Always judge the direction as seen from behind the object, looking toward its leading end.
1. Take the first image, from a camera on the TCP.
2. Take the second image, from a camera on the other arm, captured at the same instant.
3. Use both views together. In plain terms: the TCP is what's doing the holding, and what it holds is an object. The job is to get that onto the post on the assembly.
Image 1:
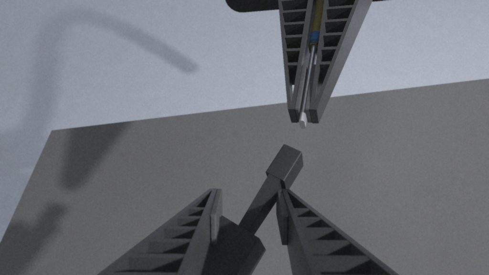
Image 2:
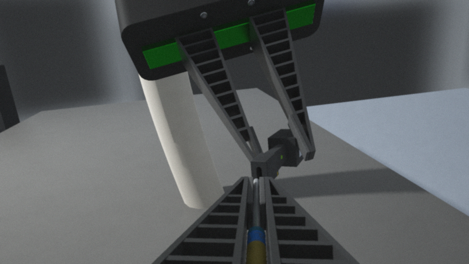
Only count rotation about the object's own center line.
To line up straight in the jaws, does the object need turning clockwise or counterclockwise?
Clockwise
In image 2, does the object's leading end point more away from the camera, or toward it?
Toward
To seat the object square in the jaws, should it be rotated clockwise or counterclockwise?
Clockwise
